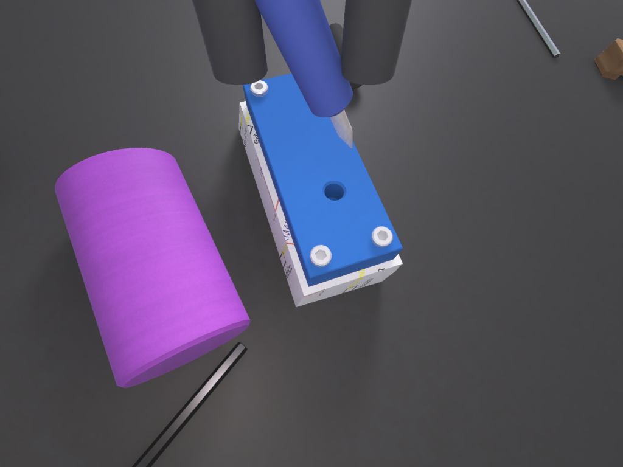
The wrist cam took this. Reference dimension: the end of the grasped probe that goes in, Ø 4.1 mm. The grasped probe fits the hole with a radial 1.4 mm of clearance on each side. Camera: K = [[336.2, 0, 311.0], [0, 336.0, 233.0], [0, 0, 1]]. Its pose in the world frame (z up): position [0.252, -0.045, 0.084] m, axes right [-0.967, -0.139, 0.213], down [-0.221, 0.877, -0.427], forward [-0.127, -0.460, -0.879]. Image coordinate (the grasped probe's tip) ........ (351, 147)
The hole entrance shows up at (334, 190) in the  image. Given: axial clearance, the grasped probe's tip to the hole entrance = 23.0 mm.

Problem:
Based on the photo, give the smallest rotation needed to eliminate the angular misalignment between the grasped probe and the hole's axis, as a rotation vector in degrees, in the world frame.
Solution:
[-3, -25, 3]

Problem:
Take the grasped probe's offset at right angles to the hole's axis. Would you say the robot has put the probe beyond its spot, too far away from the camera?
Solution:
Yes

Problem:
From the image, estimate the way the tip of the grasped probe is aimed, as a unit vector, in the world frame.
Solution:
[-0.57, -0.02, -0.82]

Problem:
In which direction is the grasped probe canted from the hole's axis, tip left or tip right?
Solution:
Right

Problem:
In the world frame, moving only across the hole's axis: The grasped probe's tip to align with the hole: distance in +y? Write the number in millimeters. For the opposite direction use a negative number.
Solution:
1.5

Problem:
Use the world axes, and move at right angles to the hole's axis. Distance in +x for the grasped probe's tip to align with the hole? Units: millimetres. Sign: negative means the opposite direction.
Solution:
2.4

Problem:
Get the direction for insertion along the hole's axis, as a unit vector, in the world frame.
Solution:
[-0.17, -0.09, -0.98]

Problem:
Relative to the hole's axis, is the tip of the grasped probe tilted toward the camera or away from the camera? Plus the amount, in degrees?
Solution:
Toward, 1°
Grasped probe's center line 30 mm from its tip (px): (311, 54)
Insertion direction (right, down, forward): [-0.04, 0.38, 0.92]
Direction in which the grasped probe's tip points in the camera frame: [0.38, 0.46, 0.80]
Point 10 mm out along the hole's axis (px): (337, 175)
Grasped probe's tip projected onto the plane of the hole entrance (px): (341, 188)
